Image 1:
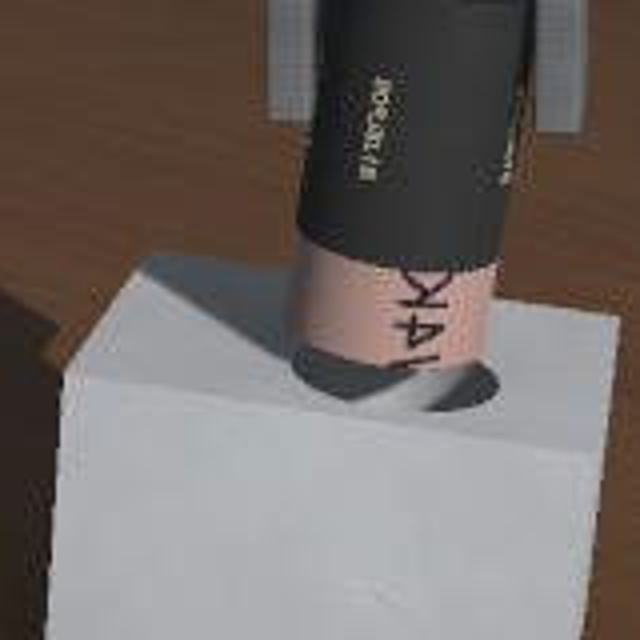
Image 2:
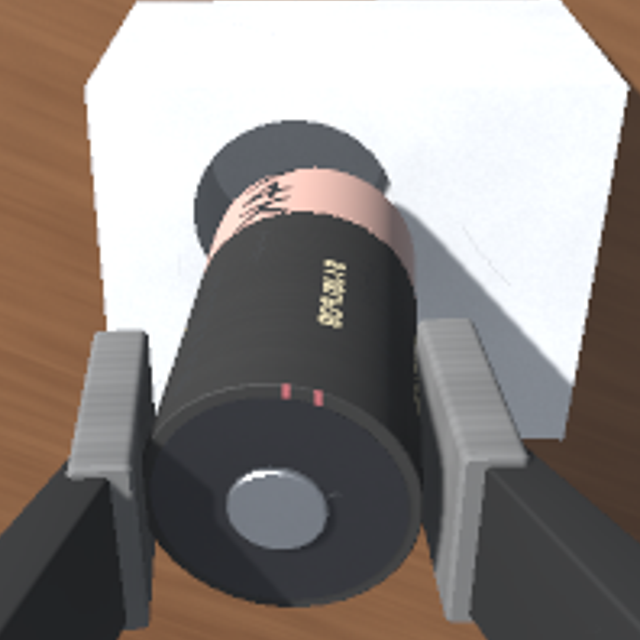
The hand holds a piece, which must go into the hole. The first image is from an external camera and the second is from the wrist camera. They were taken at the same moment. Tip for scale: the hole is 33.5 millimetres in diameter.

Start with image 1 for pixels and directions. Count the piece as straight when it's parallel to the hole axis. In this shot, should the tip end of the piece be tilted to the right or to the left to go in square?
It should be tilted to the right.
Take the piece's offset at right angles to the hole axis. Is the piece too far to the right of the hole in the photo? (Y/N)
N
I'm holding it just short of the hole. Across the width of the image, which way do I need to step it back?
To the right.
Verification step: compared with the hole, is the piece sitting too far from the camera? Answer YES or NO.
YES
